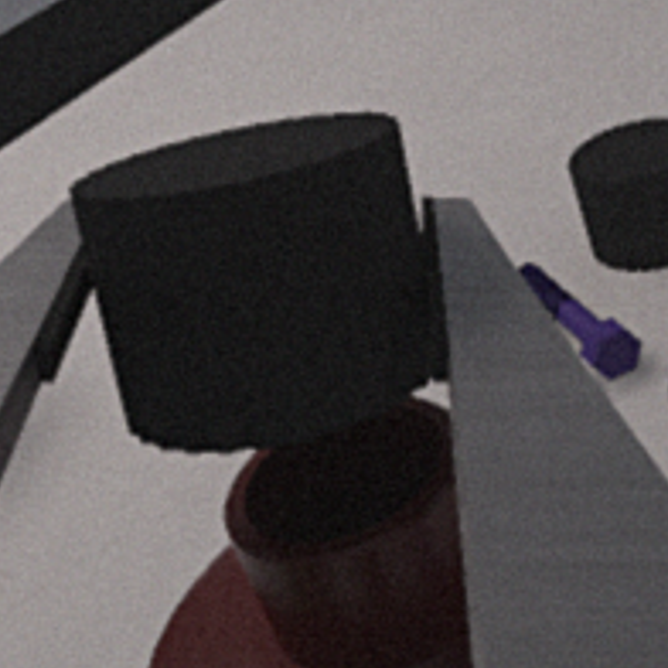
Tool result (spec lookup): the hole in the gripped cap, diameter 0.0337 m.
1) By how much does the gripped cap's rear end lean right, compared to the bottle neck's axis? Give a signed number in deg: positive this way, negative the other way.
9
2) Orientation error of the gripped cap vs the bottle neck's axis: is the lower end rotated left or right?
left
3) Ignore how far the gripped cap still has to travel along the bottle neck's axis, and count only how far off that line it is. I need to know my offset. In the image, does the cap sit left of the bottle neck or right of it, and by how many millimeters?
Left of it, 2.5 mm
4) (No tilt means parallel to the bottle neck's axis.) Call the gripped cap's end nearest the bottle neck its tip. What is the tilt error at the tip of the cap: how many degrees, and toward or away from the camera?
10° toward the camera
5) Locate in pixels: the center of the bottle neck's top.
[342, 469]
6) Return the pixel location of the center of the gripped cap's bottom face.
[285, 383]
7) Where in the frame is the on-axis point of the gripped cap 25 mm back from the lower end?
[241, 182]
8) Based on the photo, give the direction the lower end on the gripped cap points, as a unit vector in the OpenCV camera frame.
[0.19, 0.96, 0.21]
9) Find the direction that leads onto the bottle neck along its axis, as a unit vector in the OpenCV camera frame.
[0.31, 0.87, 0.39]
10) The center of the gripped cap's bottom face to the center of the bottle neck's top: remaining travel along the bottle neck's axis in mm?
14.2 mm
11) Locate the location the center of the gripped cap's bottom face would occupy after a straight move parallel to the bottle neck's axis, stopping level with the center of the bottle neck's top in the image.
[323, 476]
